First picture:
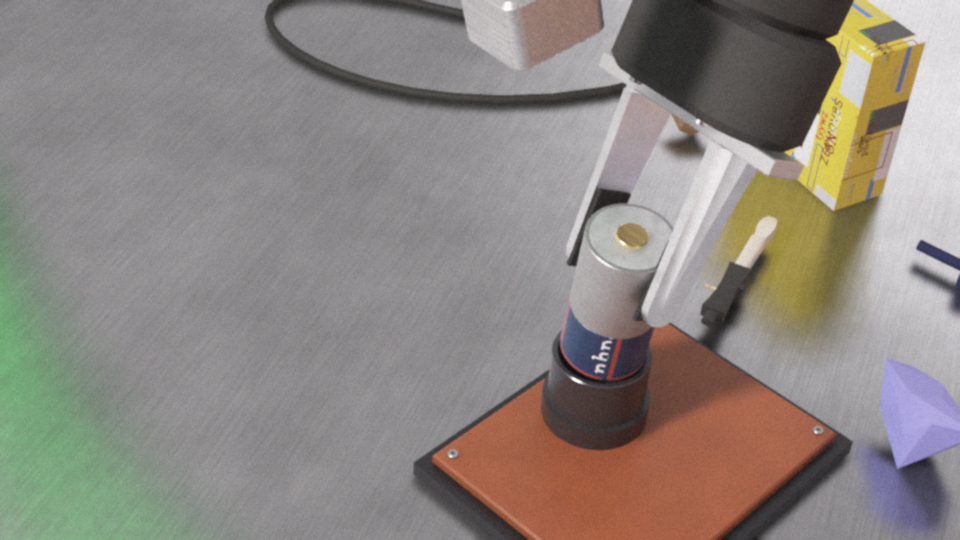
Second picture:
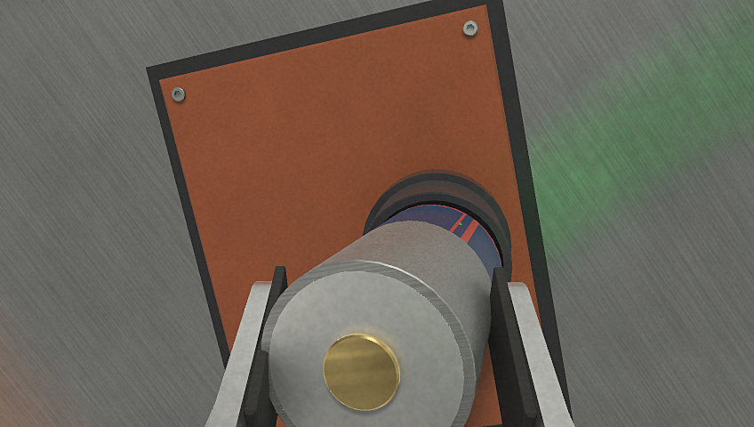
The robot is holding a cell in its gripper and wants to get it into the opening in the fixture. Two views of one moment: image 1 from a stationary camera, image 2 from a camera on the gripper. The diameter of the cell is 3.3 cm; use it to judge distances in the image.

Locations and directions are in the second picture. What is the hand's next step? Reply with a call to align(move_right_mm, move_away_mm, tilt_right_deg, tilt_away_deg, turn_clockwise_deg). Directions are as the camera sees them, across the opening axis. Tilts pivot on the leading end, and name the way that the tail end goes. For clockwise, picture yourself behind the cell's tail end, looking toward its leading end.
align(0.2, 0.0, 9, 1, 0)
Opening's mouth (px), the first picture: (602, 351)
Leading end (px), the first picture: (603, 345)
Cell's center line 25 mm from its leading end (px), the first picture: (614, 303)
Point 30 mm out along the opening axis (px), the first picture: (610, 292)
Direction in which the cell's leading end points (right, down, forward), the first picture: [-0.10, 0.65, 0.75]
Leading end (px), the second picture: (433, 271)
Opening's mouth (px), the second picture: (434, 268)
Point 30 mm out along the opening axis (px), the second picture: (431, 308)
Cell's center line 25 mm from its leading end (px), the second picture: (412, 300)
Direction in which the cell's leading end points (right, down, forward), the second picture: [0.26, -0.15, 0.96]
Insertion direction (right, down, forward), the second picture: [0.11, -0.18, 0.98]
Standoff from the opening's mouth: 3.3 mm
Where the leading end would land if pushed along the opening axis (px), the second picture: (433, 268)
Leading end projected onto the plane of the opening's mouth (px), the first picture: (602, 352)

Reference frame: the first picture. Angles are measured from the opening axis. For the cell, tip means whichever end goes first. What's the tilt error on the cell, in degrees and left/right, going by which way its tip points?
4° left

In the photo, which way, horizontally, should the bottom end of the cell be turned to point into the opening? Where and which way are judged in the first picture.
Right

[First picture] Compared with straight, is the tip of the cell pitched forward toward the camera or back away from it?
The tip is pitched back away from the camera.

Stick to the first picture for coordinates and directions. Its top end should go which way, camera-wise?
Away from the camera.
